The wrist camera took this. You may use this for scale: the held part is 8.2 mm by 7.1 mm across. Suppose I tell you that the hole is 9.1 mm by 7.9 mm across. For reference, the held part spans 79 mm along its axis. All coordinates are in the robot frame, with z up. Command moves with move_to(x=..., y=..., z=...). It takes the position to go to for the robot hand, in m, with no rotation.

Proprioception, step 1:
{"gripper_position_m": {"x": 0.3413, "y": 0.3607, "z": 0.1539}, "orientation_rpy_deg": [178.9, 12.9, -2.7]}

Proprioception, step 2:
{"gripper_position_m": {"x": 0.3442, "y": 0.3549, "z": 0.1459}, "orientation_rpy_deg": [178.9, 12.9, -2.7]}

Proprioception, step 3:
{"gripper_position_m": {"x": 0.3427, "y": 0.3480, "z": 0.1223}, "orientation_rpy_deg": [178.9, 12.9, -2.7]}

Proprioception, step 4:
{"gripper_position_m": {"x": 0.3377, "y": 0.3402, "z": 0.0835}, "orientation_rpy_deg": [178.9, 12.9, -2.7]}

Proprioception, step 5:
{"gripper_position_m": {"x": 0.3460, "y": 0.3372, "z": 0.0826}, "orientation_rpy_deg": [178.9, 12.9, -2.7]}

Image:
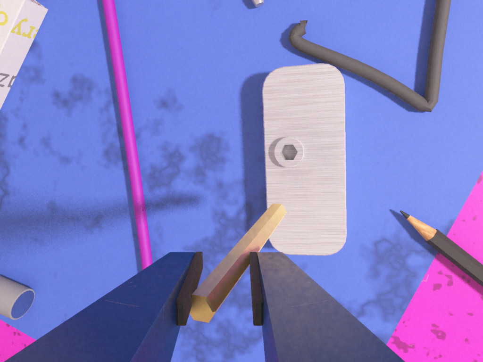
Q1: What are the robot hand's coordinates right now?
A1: {"x": 0.3460, "y": 0.3372, "z": 0.0826}
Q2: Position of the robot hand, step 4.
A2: {"x": 0.3377, "y": 0.3402, "z": 0.0835}
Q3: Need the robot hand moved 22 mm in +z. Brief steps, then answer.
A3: Now at {"x": 0.3460, "y": 0.3372, "z": 0.0826}
Move by {"x": 0.0000, "y": 0.0000, "z": 0.0220}
x: 0.3460 + 0.0000 = 0.3460
y: 0.3372 + 0.0000 = 0.3372
z: 0.0826 + 0.0220 = 0.1046
Answer: move_to(x=0.3460, y=0.3372, z=0.1046)
